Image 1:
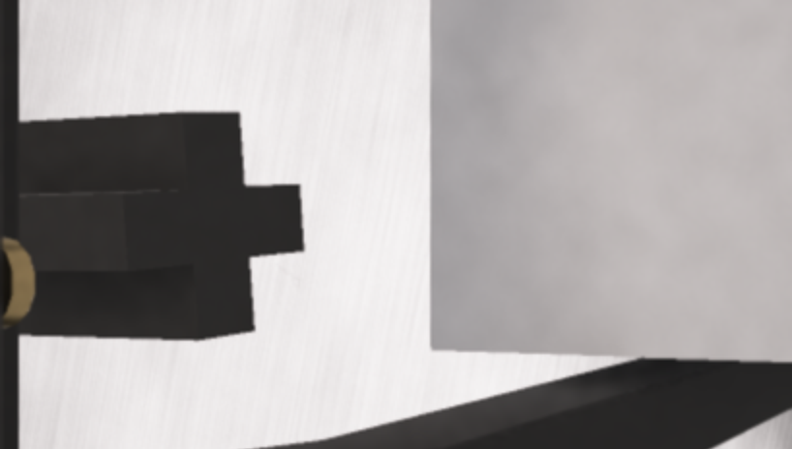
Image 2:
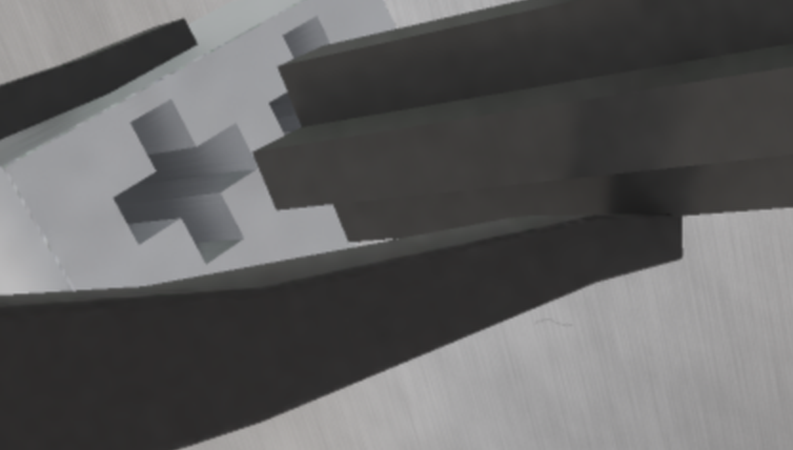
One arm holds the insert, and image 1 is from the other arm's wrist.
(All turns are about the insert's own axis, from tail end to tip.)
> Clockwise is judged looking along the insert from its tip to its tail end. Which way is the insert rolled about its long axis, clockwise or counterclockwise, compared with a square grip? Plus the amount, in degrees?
23.7 degrees clockwise
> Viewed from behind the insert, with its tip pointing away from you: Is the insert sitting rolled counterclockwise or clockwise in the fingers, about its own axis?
Counterclockwise
